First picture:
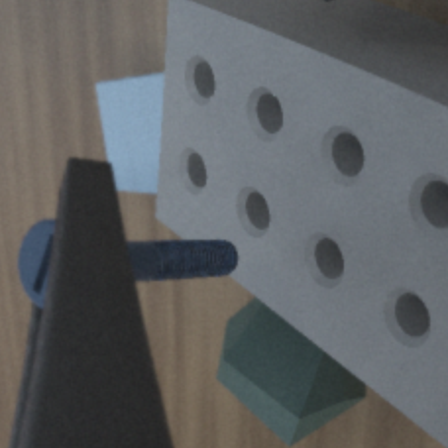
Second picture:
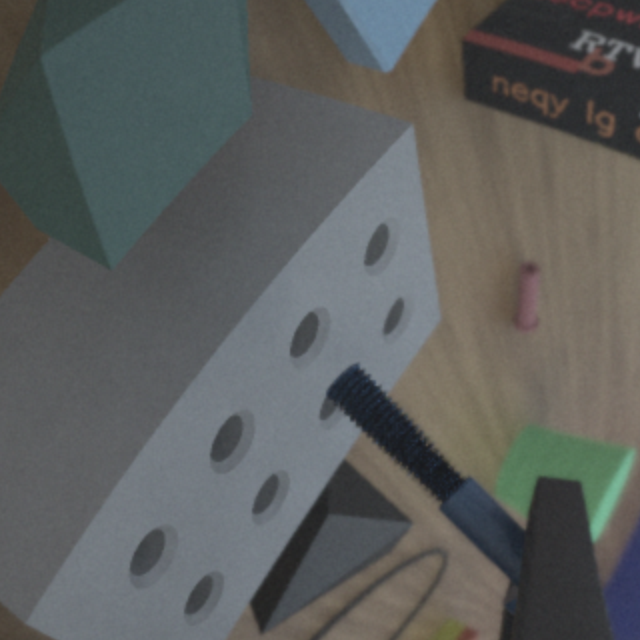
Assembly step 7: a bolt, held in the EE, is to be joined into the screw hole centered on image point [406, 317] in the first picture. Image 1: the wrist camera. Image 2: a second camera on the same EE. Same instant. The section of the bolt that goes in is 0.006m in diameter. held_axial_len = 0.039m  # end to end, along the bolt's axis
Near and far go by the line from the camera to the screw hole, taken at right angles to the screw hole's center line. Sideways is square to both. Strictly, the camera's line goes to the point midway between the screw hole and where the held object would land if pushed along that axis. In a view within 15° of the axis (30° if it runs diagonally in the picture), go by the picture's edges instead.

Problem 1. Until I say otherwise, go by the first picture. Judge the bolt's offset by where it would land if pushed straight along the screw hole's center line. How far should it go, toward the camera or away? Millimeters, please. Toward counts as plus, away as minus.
+24.5 mm

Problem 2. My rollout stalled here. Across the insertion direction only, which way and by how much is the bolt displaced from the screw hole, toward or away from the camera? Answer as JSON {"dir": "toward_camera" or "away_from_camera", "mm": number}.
{"dir": "away_from_camera", "mm": 24.5}

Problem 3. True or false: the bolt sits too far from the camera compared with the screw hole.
True

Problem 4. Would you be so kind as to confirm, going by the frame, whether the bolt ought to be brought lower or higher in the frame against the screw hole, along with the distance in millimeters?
Lower, 18.3 mm

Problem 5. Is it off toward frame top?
Yes

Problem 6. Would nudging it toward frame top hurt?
Yes

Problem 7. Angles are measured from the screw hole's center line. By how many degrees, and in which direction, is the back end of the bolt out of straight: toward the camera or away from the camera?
23.4°, toward the camera

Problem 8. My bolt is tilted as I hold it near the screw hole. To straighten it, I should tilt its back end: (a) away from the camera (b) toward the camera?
a

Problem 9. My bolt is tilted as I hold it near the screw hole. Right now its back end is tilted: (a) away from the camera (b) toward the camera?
b

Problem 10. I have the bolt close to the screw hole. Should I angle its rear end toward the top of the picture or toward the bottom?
Bottom

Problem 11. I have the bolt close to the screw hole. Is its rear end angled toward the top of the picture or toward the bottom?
Top
